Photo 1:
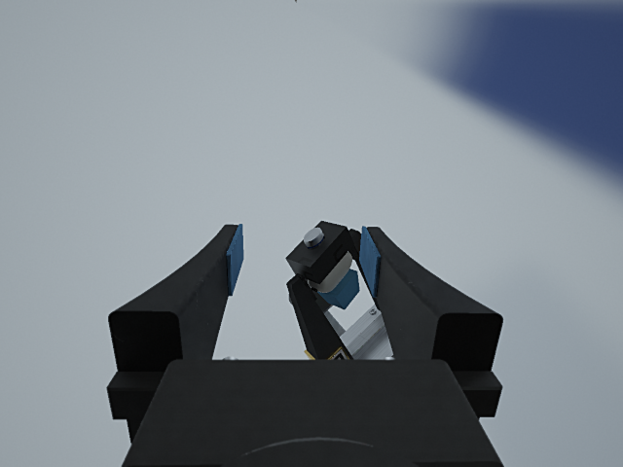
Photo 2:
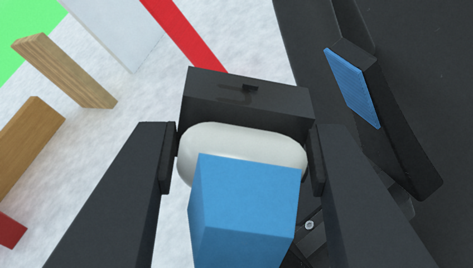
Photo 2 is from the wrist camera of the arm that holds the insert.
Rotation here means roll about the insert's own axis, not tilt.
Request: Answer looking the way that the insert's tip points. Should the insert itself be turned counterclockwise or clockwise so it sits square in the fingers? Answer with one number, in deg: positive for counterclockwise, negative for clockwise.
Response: +11

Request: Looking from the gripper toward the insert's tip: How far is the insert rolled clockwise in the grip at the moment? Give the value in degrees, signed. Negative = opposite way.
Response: +11

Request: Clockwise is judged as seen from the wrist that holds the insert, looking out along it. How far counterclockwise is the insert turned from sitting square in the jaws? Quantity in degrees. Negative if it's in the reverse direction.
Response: -11
